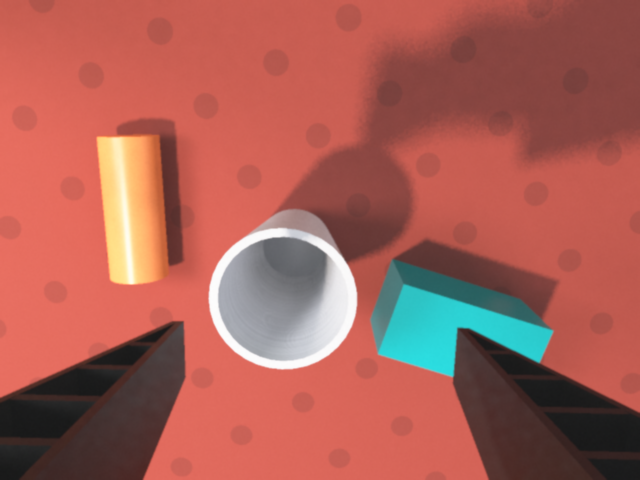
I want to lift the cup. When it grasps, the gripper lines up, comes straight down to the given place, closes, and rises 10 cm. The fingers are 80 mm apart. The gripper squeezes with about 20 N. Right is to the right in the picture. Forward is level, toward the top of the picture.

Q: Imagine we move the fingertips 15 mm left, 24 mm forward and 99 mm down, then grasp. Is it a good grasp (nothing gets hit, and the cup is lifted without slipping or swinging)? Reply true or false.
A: false

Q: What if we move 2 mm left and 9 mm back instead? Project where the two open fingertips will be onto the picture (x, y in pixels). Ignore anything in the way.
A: [180, 378] and [447, 385]

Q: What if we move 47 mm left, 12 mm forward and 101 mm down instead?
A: [133, 235] and [305, 239]

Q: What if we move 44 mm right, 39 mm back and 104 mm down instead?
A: [330, 337] and [493, 341]

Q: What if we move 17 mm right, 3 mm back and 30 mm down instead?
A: [253, 321] and [483, 327]

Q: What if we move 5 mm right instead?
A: [200, 349] and [470, 355]

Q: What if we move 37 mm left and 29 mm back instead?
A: [69, 435] and [329, 441]

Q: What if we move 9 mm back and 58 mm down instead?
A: [220, 311] and [420, 315]

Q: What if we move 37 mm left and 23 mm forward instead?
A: [51, 274] and [329, 280]
